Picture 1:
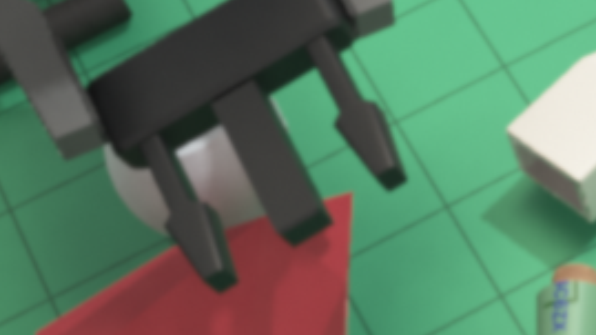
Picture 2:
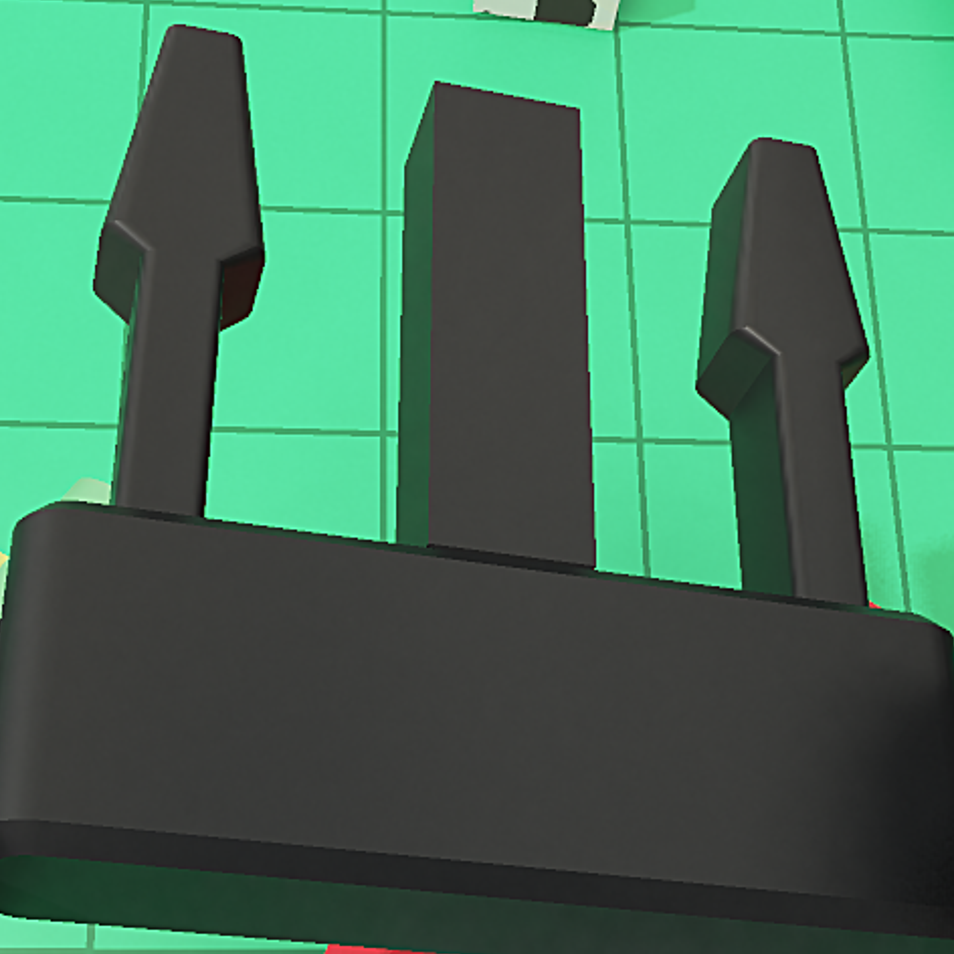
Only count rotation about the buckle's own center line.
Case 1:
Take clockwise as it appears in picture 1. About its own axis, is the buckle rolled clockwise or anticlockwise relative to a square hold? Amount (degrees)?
15° anticlockwise

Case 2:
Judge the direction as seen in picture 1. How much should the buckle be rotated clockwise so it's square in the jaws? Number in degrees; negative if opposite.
15

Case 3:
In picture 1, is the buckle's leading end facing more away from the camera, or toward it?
Toward

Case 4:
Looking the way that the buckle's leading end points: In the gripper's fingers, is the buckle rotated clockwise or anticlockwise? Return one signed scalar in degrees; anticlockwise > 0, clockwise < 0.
-15

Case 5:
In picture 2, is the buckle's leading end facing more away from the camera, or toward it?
Away
